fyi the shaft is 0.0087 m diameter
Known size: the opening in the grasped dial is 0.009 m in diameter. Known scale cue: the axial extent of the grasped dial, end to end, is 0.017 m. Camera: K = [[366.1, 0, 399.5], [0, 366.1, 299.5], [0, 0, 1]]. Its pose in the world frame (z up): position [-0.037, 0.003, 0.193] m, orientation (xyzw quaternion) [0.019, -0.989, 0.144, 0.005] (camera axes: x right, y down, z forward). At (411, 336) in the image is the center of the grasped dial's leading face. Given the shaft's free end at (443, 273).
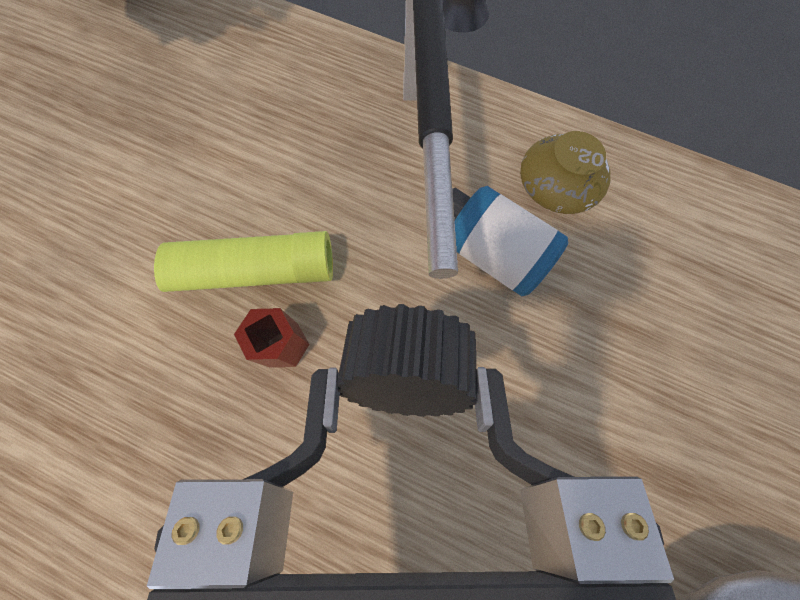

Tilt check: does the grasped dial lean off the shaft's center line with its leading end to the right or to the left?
right
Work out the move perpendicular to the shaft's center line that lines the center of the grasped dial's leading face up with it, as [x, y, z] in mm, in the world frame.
[-10.1, -0.6, -0.3]
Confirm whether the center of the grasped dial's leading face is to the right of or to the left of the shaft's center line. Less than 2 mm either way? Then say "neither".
left
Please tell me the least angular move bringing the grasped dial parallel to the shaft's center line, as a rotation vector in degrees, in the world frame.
[-14, -1, 7]
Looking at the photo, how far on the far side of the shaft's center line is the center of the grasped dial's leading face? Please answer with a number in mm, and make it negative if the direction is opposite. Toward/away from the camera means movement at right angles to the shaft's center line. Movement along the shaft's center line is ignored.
-1
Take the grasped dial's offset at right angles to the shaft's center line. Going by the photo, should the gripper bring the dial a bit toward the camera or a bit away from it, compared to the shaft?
A bit away from the camera, 1 mm.
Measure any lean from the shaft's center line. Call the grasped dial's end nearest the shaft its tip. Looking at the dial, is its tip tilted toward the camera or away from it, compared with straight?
away
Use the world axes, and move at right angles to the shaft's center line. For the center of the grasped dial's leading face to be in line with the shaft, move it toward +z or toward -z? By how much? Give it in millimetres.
0 mm
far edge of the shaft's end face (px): (442, 278)
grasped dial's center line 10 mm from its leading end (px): (407, 370)
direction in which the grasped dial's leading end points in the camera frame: [0.10, -0.85, 0.51]
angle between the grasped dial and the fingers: 6°
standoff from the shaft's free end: 19 mm
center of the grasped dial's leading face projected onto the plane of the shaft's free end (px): (409, 273)
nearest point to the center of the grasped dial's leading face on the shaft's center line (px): (446, 336)
